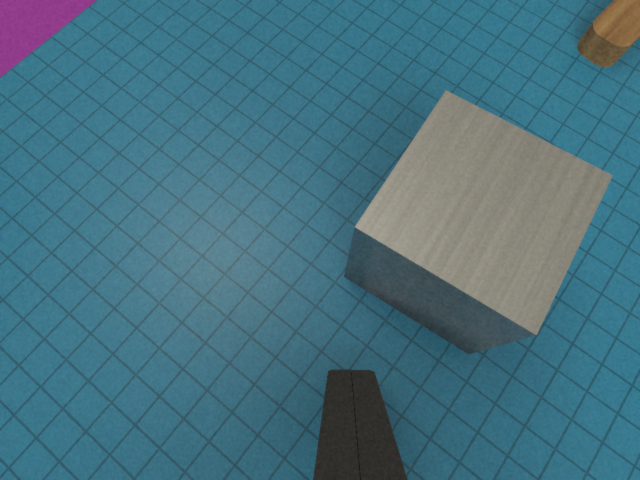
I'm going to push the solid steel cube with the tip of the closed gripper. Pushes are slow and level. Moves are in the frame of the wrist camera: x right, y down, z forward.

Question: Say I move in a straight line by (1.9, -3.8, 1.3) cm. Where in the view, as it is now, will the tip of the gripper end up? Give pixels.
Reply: (402, 255)

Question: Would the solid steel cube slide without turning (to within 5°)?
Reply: No
